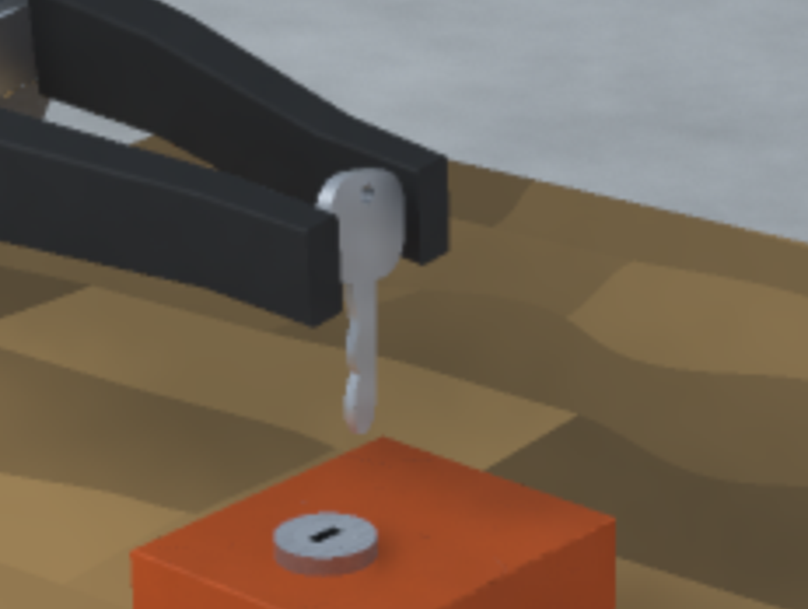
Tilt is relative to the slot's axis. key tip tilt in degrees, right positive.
-2

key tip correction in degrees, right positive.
2

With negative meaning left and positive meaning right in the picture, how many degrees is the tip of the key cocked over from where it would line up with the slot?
-2°

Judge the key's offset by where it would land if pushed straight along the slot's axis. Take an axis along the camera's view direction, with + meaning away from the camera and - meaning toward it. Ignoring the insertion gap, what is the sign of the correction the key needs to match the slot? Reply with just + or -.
-

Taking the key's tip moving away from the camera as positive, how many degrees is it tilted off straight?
-9°

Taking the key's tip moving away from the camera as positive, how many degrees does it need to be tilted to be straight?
9°

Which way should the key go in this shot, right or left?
It should go left.

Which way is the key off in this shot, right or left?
It's off to the right.

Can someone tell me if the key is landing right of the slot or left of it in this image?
It's landing right of it.
